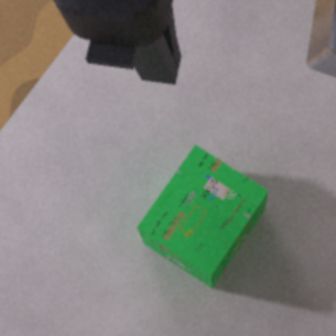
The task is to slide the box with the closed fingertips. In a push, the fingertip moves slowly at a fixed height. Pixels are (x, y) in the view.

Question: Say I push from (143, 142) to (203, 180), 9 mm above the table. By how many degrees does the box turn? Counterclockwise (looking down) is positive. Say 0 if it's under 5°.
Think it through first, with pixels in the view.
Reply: In the view, it goes mostly right.
The center of mass is at (204, 218). Projected to the push's height, it's at (204, 224).
The push's line passes above the center of mass.
Pushing right, above the center of mass, turns it clockwise.
Answer: -20
